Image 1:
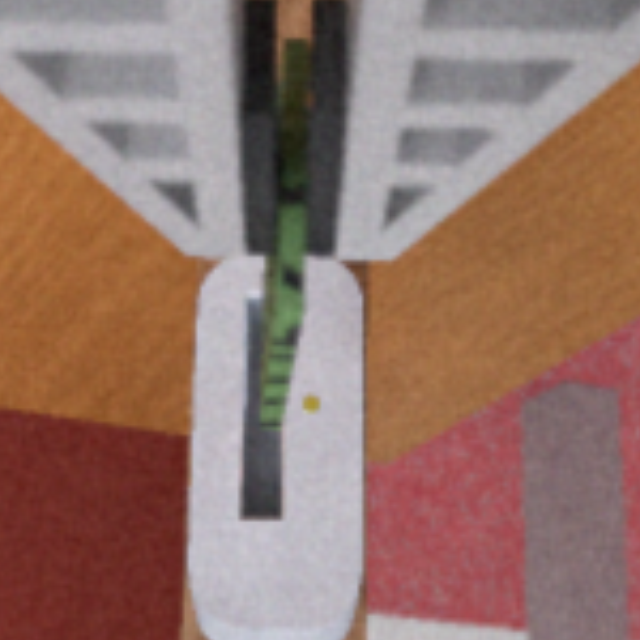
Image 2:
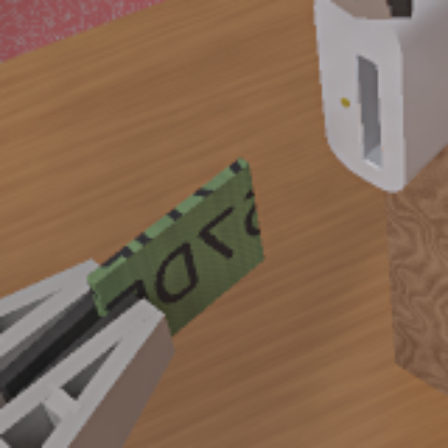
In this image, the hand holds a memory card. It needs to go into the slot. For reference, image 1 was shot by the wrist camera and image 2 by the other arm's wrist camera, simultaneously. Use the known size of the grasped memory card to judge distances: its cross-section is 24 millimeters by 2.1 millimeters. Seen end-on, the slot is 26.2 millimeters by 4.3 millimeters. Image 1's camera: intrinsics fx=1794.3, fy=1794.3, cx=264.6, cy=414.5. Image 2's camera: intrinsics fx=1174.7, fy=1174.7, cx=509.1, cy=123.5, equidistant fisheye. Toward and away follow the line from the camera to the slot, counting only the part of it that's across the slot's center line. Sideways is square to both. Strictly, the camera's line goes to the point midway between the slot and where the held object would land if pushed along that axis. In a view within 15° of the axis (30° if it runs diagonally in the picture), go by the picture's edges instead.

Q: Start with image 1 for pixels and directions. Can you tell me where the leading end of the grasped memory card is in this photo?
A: (273, 311)
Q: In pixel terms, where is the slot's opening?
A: (263, 403)
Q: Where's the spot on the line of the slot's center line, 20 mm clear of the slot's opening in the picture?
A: (262, 340)
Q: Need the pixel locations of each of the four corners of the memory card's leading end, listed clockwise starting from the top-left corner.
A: (265, 197), (286, 198), (281, 430), (259, 429)
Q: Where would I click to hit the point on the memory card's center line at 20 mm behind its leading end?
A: (285, 230)
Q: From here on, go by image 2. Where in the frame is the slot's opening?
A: (369, 114)
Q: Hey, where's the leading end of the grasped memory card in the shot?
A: (253, 210)
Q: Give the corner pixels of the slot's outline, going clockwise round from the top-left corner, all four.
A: (355, 54), (375, 65), (381, 170), (363, 159)
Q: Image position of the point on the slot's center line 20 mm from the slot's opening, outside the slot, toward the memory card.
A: (293, 182)
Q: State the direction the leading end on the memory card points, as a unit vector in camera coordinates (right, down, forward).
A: [0.61, -0.53, 0.59]
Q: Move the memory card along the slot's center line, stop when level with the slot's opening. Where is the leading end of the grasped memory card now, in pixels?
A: (364, 110)
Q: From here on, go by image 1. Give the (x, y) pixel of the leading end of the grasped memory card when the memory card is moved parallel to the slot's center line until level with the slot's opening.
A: (273, 406)
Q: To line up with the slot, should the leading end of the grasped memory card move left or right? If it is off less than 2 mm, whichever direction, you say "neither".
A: neither
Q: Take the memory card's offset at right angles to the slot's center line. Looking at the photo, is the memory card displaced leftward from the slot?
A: No
